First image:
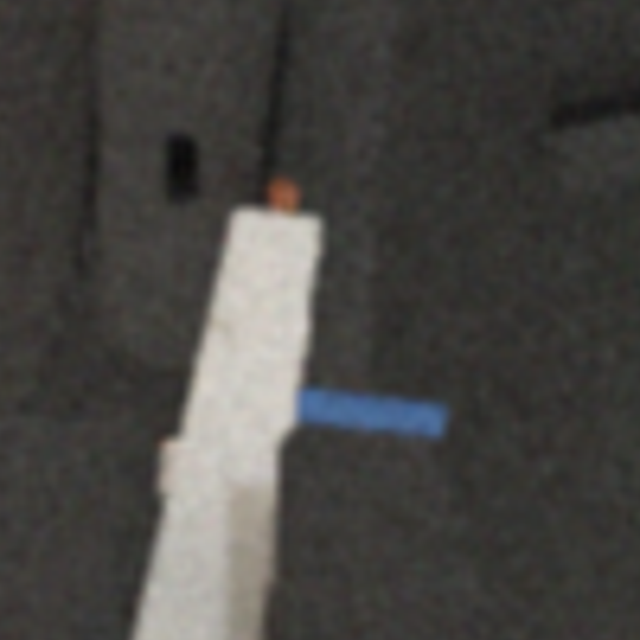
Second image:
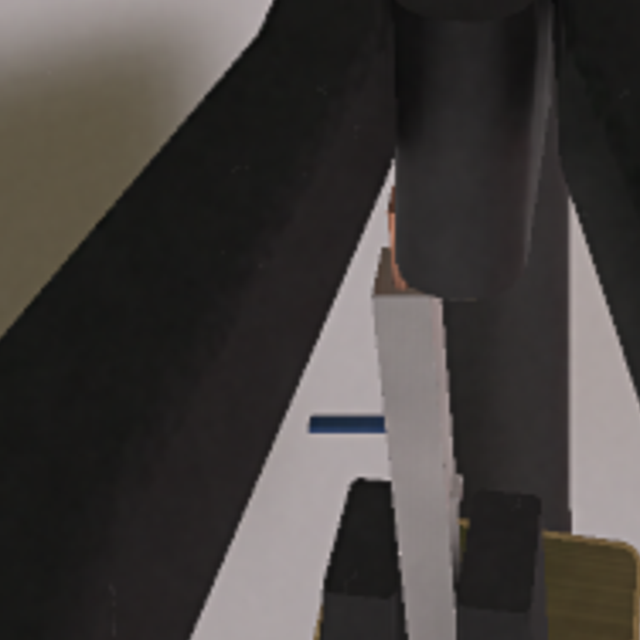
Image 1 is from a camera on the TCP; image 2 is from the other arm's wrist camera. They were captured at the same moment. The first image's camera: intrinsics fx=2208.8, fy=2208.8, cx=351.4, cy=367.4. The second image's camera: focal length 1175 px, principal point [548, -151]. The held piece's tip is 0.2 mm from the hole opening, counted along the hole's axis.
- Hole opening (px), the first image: [180, 170]
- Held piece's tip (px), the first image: [281, 211]

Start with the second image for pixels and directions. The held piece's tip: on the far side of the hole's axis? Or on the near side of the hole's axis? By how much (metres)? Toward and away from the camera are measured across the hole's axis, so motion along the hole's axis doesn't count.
Near side, 0.0017 m

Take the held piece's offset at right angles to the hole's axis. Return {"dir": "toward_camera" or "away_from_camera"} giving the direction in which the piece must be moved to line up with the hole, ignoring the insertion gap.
{"dir": "away_from_camera"}

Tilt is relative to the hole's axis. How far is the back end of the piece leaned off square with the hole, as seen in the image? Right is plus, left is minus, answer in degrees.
4°

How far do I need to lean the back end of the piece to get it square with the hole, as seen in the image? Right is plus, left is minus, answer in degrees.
-4°
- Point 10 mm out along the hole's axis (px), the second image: [476, 258]
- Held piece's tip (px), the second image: [398, 197]
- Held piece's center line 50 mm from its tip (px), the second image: [428, 530]
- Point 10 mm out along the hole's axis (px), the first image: [173, 221]

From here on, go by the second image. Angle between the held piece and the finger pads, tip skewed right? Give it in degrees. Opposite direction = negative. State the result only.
-3
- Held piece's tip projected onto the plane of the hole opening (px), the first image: [281, 210]
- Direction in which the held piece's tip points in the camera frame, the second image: [-0.02, -0.92, -0.38]
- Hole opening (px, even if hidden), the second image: [477, 183]

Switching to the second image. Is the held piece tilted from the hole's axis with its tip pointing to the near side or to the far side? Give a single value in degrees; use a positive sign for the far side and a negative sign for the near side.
0
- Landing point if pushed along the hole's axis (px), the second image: [398, 195]

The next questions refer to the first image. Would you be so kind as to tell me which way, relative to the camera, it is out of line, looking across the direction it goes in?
Away from the camera
